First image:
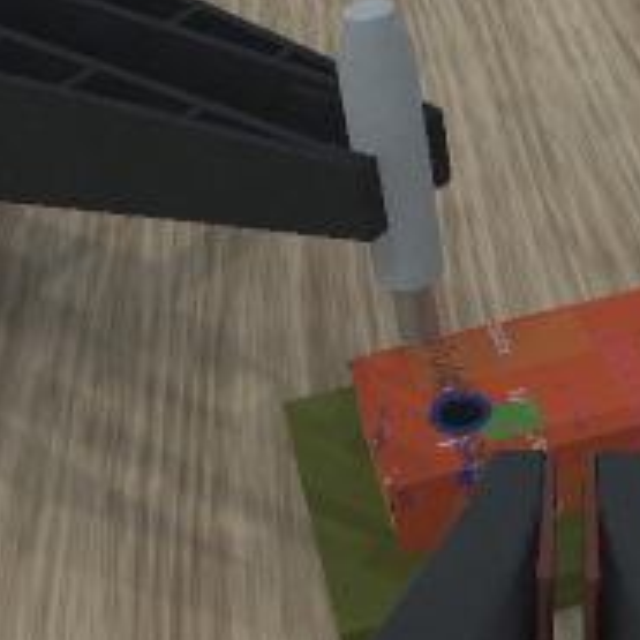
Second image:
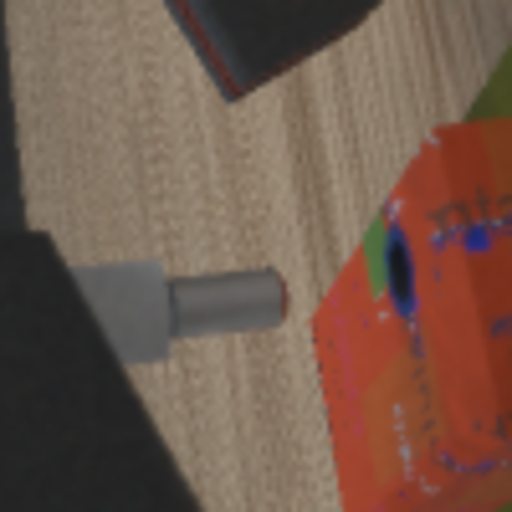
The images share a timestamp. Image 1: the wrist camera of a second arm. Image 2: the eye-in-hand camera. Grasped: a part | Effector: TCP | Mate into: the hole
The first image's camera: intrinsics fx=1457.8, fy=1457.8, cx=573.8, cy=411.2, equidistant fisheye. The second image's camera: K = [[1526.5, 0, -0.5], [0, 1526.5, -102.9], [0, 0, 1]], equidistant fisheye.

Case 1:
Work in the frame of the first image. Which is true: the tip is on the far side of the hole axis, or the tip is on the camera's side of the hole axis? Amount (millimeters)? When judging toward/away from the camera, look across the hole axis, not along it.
1.5 mm to the far side
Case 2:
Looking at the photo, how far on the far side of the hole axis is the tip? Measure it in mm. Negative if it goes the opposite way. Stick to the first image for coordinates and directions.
1.5
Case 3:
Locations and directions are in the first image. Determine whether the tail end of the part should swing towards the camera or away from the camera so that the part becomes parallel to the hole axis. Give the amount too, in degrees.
0.0 deg
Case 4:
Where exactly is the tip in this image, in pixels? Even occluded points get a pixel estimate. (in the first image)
(421, 339)
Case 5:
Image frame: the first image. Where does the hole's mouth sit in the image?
(460, 413)
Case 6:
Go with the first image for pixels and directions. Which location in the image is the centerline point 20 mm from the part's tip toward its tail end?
(399, 210)
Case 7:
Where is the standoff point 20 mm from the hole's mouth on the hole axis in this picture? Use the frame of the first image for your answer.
(441, 293)
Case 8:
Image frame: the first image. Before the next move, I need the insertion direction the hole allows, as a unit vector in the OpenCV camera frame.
[0.07, 0.76, 0.64]
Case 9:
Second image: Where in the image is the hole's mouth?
(400, 271)
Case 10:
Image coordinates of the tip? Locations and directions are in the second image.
(283, 296)
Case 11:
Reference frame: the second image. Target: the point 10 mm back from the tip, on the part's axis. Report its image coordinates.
(173, 308)
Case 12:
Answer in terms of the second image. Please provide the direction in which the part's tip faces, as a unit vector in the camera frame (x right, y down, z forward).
[1.00, -0.07, 0.06]
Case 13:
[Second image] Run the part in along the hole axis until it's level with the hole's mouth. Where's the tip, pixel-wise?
(413, 279)
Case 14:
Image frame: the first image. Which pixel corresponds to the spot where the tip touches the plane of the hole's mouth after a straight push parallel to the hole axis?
(433, 410)
